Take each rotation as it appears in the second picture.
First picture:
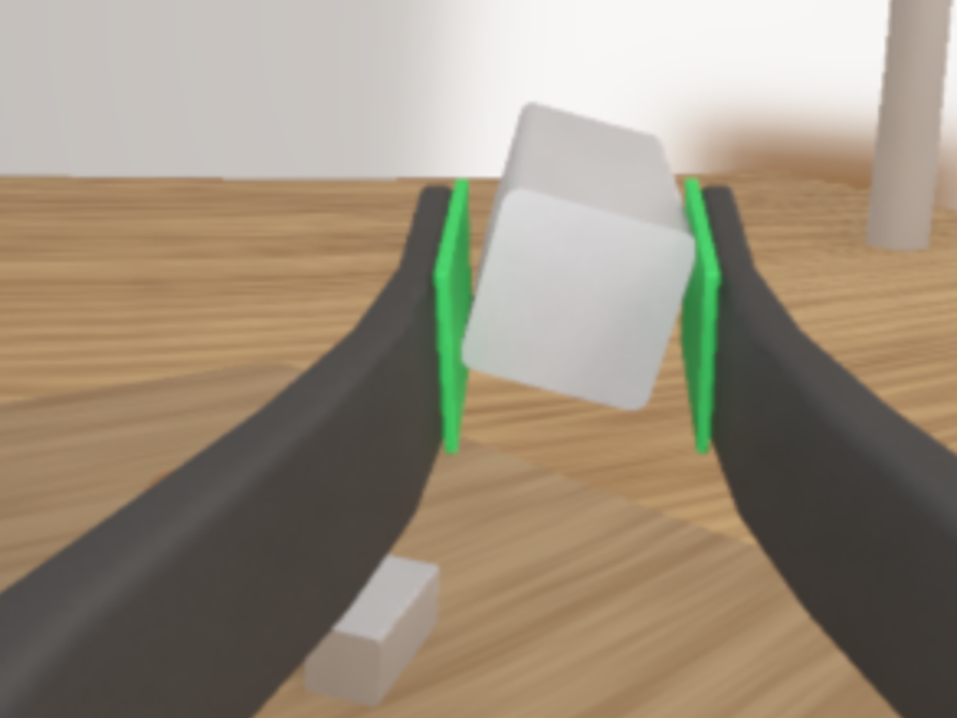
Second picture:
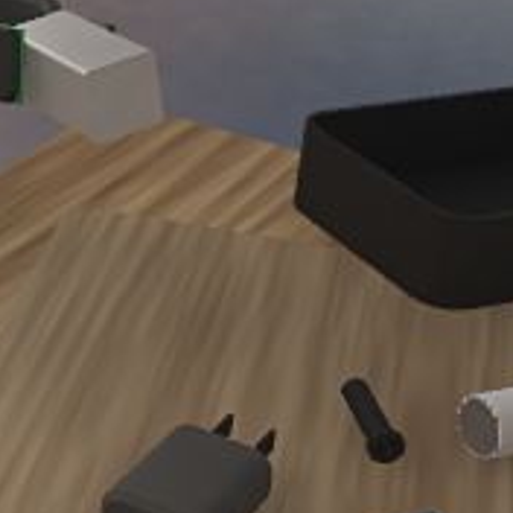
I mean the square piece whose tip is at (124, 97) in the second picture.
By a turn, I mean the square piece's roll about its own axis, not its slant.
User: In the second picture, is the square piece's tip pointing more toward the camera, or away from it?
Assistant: Toward
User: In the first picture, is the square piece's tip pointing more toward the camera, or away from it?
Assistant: Away
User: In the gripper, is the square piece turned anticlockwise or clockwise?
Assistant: Anticlockwise
